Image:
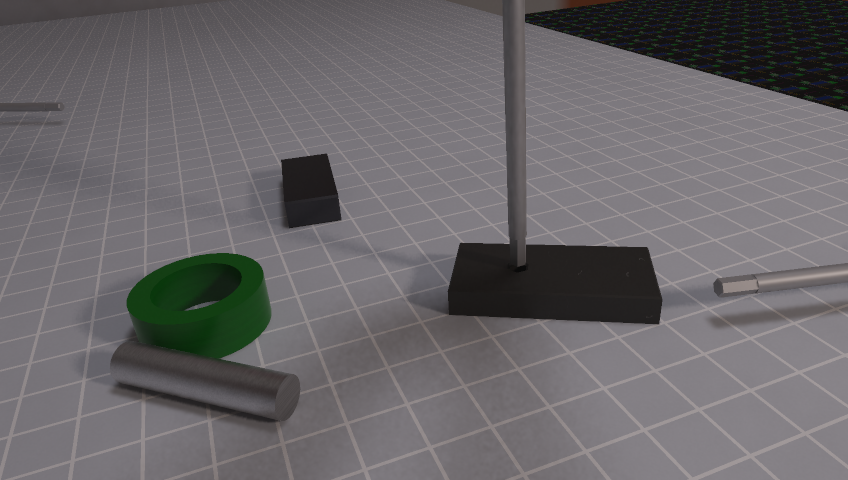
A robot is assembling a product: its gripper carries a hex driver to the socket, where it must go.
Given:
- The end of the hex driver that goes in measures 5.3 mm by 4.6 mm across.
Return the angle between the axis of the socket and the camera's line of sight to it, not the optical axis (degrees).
59°
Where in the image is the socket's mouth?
[517, 266]
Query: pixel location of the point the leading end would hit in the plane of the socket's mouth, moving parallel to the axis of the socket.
[518, 266]
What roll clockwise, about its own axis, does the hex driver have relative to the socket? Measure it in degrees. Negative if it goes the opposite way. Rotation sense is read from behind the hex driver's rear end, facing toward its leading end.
0
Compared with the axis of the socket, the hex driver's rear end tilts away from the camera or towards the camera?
towards
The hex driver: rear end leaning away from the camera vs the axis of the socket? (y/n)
no
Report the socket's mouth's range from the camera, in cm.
19.5 cm
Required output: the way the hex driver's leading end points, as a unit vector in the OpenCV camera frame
[0.10, 0.83, 0.56]
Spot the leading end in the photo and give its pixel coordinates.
[518, 262]
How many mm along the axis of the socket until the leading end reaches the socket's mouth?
1.5 mm
